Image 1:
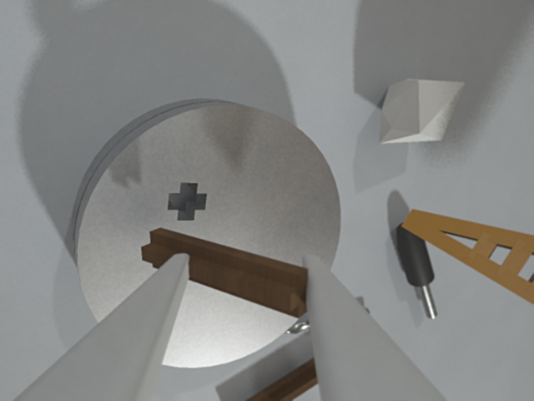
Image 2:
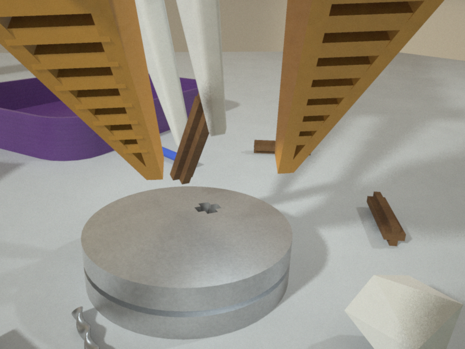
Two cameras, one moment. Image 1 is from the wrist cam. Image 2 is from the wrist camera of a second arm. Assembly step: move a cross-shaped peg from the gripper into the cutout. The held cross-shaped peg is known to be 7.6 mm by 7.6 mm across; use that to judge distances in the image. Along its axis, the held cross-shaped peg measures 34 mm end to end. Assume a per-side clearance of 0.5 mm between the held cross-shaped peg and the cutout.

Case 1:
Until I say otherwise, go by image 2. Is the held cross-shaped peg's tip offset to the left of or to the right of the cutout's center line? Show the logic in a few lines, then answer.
Leading end at (181, 175), cutout at (207, 207)
Gap along the axis ≈ 9.6 mm
Pushed straight in, it lands at (181, 200)
Its miss has a component of 26.6 px to the left
Scale that way ≈ 2.86 px/mm
Offset = 26.6 / 2.86 = 9.3 mm
So: left

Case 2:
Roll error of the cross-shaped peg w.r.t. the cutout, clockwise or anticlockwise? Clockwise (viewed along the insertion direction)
anticlockwise

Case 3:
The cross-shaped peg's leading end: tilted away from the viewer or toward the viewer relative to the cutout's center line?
away

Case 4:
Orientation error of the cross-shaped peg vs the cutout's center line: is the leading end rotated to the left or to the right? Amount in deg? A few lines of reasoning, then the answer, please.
Leading end at (181, 175)
20 mm back along its center line: (196, 133)
If it were straight, that would be at (180, 119)
The difference has a component of 15.7 px to the right
At about 3.1 px/mm, that's 15.7 / 3.1 = 5.1 mm
Its tail end leans asin(5.1 / 20) = 15° that way, so its leading end points to the left
So: left, 15 degrees

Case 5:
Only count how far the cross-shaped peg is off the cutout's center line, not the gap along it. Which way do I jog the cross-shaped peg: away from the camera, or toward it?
toward

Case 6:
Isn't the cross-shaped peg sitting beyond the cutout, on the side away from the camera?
Yes
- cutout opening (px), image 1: (187, 201)
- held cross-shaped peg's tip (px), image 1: (156, 247)
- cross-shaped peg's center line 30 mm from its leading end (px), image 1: (281, 286)
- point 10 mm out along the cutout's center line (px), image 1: (201, 215)
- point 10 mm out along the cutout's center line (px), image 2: (208, 180)
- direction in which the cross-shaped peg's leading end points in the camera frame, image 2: [-0.32, 0.67, 0.67]
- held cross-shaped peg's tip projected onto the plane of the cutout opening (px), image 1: (146, 231)

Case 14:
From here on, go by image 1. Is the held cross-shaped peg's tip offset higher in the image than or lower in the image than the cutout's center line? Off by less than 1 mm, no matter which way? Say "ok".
lower

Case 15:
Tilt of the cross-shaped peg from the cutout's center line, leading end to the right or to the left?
left

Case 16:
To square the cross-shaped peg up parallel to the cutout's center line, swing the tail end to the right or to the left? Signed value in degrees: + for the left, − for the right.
+29
